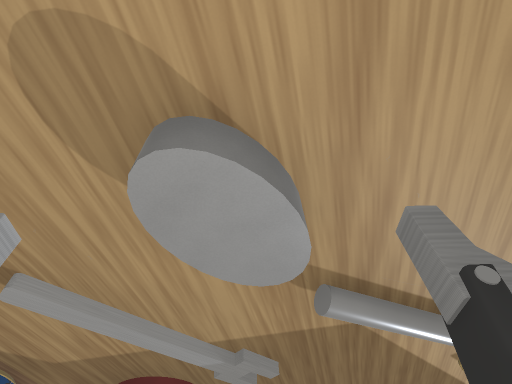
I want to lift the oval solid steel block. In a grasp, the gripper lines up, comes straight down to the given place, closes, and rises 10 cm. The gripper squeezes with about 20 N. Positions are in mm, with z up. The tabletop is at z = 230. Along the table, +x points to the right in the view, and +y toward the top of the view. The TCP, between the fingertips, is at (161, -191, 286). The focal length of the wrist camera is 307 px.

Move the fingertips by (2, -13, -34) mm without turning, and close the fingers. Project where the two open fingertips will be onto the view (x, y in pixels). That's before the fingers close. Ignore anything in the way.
(85, 191) and (361, 187)

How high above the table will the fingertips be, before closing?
22 mm

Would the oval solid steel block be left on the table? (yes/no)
yes

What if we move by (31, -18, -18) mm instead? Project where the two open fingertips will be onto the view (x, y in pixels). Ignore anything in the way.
(152, 225) and (445, 220)

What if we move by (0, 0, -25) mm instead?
(56, 176) and (371, 171)

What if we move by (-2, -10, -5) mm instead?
(30, 240) and (377, 233)

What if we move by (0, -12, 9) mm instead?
(16, 279) and (400, 269)

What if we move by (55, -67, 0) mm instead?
(225, 339) and (482, 330)
